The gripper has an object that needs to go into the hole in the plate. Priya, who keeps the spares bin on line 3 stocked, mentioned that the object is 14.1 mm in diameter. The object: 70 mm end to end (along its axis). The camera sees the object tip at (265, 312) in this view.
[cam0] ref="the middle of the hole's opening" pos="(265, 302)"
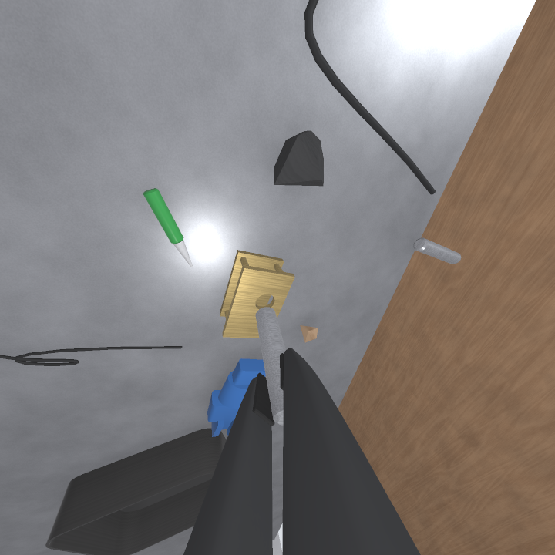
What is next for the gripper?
Swing the object's back end 6 degrees right, pivoting on its leading end. Shift the object 2.9 mm right and 4.7 mm away from the camera. Then guide it straight in.
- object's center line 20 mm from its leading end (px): (270, 334)
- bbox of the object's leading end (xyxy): [257, 307, 272, 317]
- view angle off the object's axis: 45 degrees
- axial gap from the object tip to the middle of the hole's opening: 15.7 mm
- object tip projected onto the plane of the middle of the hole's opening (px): (259, 299)
